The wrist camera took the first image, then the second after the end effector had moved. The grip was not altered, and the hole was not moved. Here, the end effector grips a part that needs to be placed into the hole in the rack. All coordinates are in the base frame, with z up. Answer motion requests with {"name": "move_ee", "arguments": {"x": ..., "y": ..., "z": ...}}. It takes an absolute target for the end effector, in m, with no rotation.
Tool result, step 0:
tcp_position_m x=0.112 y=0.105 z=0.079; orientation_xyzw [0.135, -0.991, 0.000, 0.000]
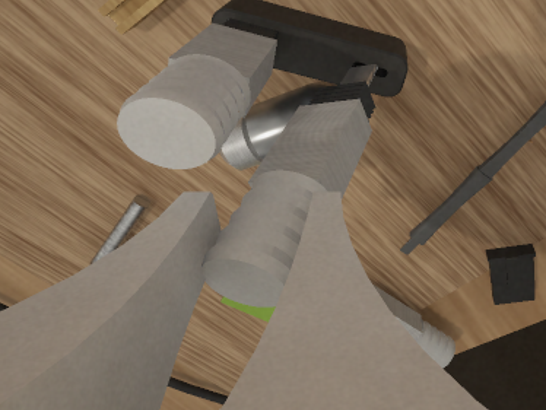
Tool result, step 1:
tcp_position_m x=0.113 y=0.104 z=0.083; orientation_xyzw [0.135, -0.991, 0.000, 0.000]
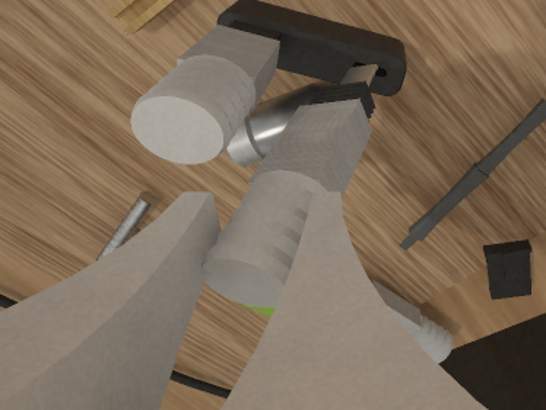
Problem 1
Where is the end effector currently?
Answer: x=0.113 y=0.104 z=0.083

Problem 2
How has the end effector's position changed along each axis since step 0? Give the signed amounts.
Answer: x=0.001 y=-0.001 z=0.004

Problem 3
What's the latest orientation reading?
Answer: [0.135, -0.991, 0.000, 0.000]
